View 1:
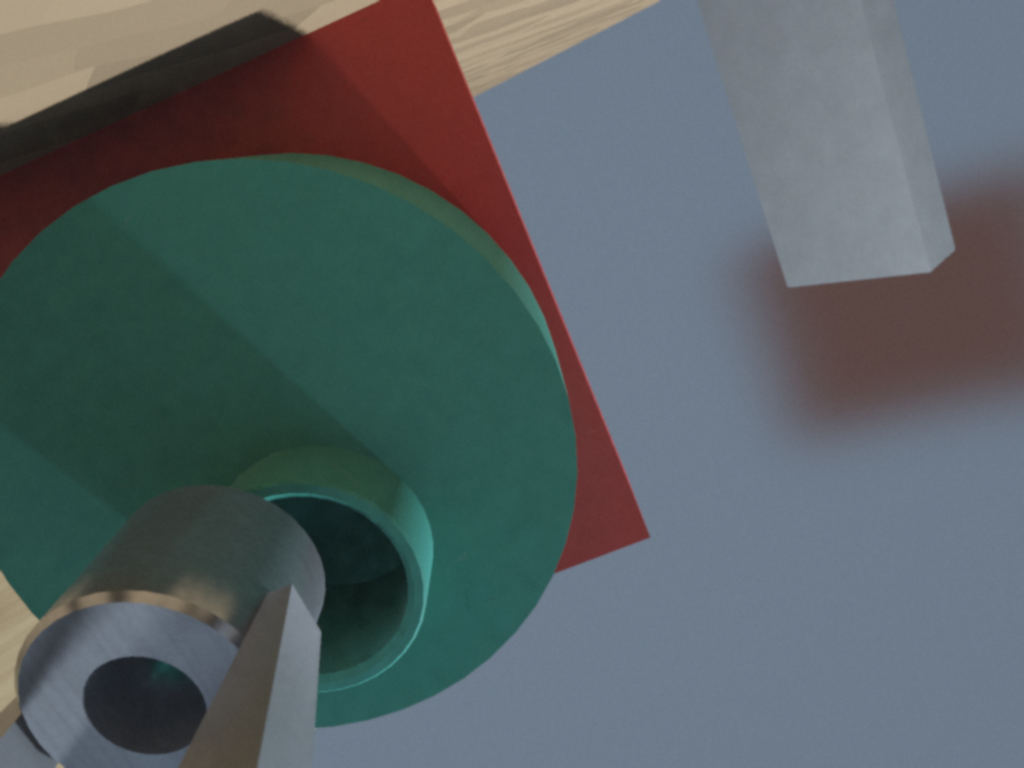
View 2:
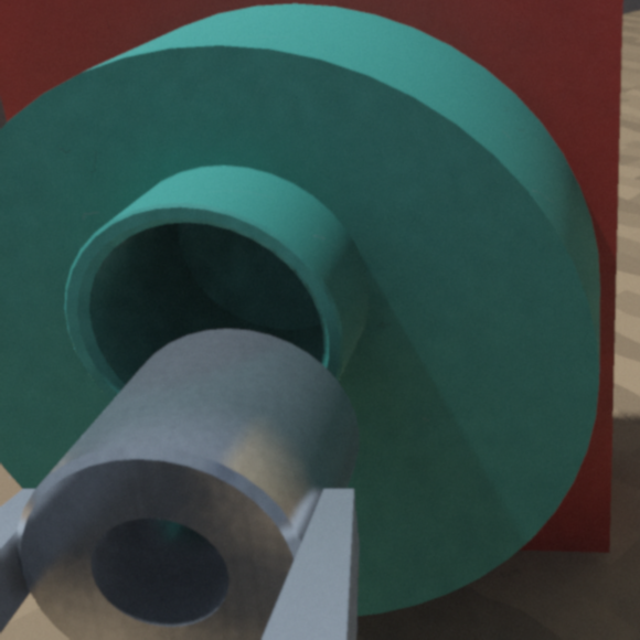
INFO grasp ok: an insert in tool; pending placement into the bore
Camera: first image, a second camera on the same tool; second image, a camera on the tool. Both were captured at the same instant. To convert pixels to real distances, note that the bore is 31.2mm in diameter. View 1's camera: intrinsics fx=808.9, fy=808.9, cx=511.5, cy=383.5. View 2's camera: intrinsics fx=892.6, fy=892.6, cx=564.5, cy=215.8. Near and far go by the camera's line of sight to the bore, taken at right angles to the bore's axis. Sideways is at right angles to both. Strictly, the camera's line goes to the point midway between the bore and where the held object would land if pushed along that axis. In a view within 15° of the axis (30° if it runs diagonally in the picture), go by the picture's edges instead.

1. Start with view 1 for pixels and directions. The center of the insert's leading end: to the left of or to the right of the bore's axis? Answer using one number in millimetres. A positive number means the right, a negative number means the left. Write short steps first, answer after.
Leading end at (219, 578), bore at (305, 592)
Gap along the axis ≈ 7.2 mm
Pushed straight in, it lands at (235, 553)
Its miss has a component of 80.2 px to the left
Scale that way ≈ 6.7 px/mm
Offset = 80.2 / 6.7 = 12.0 mm
Final answer: -12.0
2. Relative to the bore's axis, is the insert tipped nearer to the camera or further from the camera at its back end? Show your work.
If it were straight, the insert would be seen about 35° from end-on
It's seen about 39° from end-on
Its back end leans 39 - 35 = 4° further from the camera, so its leading end points nearer to the camera
Final answer: Further
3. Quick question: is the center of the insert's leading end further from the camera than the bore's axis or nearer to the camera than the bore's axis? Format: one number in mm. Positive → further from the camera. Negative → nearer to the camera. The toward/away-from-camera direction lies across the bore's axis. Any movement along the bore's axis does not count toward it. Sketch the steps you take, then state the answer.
View 1: leading end at (219, 578), bore at (305, 592)
View 2: leading end at (243, 432), bore at (203, 334)
Let g be the gap along the axis, d the offset away from view 1's camera, and s the offset to the right in view 1
s ≈ -12.0 mm
In view 1 it looks 2.1 mm out along the axis: 0.56 g + 0.83 d + 0.07 s = 2.1
In view 2 it looks 7.2 mm out along the axis: 0.62 g - 0.77 d - 0.14 s = 7.2
Solving: g = 7.2 mm, d = -1.3 mm
Final answer: -1.3
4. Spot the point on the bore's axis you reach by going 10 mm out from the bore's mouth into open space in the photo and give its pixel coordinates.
(289, 631)
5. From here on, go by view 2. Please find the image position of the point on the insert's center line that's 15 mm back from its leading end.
(198, 509)
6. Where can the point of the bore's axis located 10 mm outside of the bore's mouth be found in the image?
(169, 376)
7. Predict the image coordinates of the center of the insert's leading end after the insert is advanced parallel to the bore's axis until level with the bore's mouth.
(262, 399)
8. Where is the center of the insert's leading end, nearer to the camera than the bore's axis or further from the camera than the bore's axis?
Further
